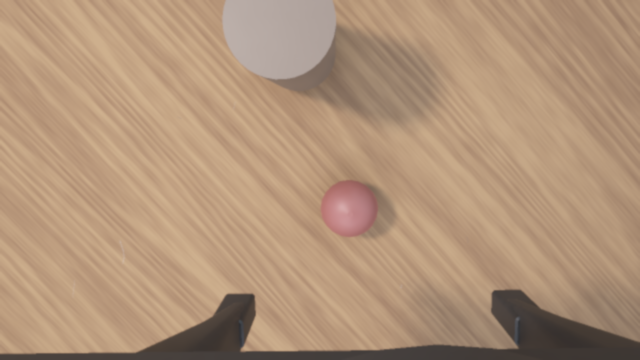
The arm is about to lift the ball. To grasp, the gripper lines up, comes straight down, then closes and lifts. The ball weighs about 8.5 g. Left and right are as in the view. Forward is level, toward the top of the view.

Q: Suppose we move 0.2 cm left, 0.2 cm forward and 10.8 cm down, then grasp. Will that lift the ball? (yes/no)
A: yes

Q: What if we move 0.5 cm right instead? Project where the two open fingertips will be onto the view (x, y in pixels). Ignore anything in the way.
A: (270, 305) and (506, 302)

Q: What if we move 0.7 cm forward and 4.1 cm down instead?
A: (272, 245) and (456, 242)

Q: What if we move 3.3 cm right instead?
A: (364, 306) and (602, 303)

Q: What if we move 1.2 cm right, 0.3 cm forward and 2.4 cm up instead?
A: (285, 331) and (570, 328)
